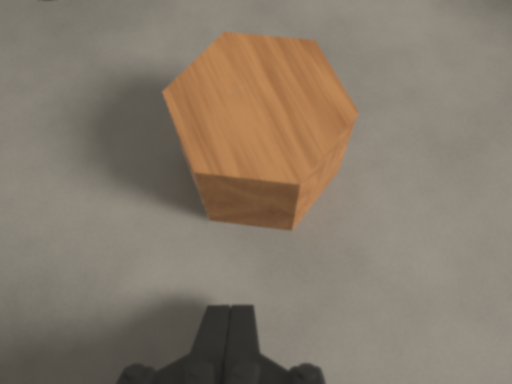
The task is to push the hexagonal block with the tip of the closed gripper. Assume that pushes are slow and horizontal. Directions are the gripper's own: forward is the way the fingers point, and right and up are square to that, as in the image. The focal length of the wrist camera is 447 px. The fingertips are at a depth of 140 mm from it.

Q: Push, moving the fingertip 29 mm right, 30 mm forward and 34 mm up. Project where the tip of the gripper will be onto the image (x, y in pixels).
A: [314, 195]

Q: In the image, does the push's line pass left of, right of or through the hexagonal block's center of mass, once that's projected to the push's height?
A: Right of it

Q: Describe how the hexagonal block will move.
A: It slides, and turns counterclockwise by about 25° (seen from above).
